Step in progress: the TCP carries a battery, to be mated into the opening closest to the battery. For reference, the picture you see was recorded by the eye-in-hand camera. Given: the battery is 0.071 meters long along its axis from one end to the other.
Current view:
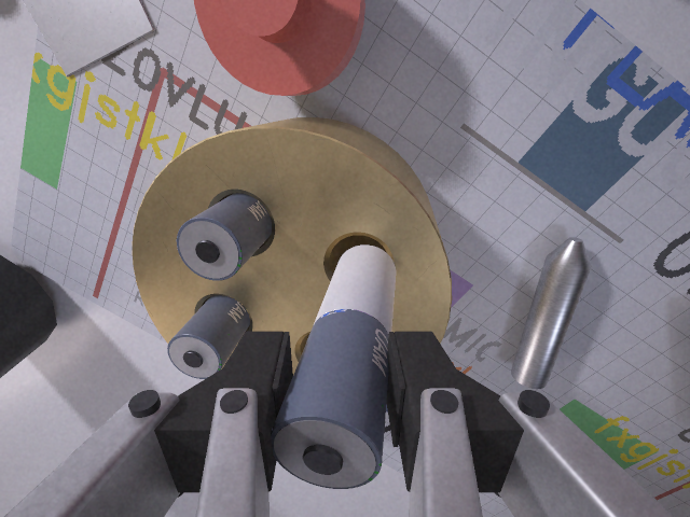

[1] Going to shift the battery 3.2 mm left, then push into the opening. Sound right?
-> No. Swing the battery's back end 2° to the near side, pivoting on its leading end. Then make that move, and guide it straight in.
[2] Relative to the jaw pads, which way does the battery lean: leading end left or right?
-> Right
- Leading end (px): (366, 271)
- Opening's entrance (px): (358, 265)
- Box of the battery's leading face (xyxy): [337, 244, 396, 295]
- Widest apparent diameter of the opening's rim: 61 px
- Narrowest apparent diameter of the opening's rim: 54 px
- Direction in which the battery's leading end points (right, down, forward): [0.18, -0.47, 0.86]
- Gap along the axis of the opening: 3.3 mm
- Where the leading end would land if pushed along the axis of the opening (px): (367, 267)
